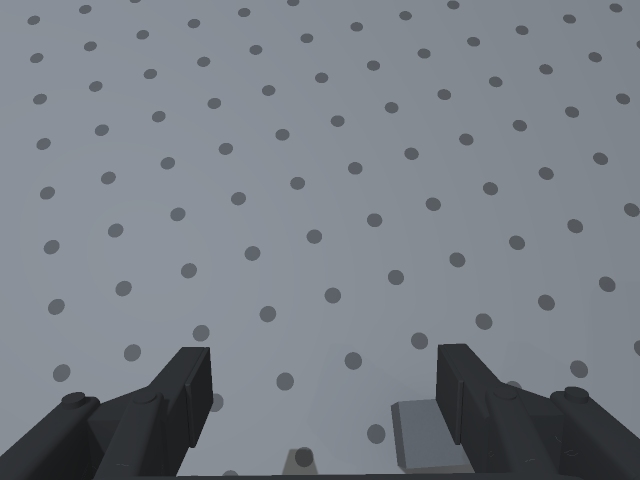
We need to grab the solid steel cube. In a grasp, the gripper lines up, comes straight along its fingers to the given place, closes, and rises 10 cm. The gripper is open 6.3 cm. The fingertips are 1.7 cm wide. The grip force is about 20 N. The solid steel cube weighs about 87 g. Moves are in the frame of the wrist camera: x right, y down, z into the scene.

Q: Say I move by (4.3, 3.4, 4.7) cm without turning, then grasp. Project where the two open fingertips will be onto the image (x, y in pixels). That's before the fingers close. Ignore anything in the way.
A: (353, 430) and (520, 429)

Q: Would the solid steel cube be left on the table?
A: No

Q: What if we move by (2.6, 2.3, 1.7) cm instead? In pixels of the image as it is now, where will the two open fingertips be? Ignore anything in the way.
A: (304, 433) and (503, 431)

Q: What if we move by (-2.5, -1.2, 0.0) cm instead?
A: (122, 332) and (346, 330)

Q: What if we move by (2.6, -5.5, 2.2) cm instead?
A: (305, 187) and (498, 184)

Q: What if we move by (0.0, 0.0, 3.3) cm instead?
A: (233, 348) and (413, 346)

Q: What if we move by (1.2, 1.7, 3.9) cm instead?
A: (268, 390) and (442, 388)
